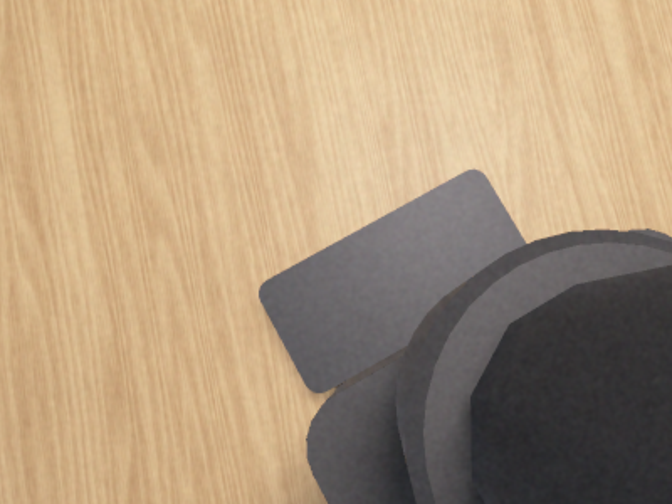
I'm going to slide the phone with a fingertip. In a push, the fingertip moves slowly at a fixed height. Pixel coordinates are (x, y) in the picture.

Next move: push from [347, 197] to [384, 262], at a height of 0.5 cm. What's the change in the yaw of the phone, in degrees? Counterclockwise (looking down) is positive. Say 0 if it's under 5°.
0
